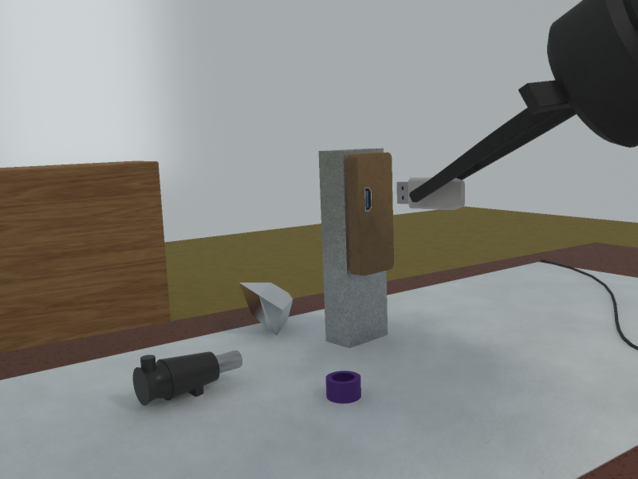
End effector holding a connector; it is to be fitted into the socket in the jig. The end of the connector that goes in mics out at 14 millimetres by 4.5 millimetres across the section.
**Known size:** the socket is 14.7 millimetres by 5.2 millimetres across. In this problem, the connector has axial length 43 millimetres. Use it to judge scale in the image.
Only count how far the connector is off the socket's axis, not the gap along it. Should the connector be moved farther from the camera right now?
No
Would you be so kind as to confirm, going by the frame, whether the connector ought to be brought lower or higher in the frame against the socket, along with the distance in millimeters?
Lower, 5.4 mm
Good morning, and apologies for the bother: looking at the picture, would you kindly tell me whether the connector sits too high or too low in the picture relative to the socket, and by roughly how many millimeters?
Too high, by 5.4 mm
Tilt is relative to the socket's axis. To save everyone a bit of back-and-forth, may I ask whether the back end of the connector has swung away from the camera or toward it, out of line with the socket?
Away
